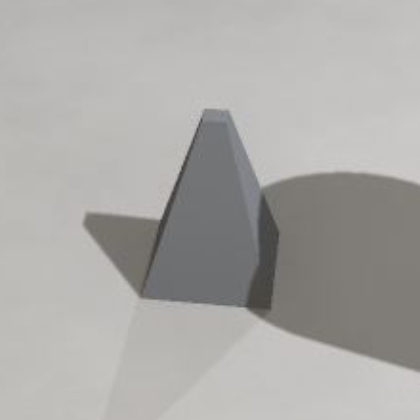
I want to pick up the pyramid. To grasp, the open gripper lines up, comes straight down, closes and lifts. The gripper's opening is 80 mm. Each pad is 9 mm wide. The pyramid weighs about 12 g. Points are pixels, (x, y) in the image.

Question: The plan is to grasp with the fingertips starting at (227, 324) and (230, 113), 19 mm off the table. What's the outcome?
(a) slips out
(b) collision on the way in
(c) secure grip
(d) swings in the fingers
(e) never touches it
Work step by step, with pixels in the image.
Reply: Way in: clear.
The fingers overlap it by 20 mm from their tips.
Width at the pads: 17 mm
Once gripped, the pads press on it about 15° from head-on.
Weight: about 12 g
Center of mass: (213, 222), 4 mm horizontally from the middle of where it's gripped
The pads can hold that.
Answer: c
